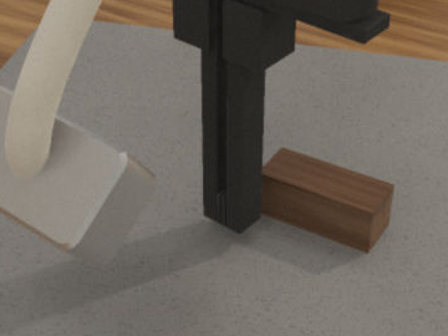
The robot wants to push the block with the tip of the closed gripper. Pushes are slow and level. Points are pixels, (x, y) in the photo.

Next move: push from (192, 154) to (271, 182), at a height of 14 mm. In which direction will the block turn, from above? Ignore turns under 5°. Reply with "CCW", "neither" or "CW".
neither
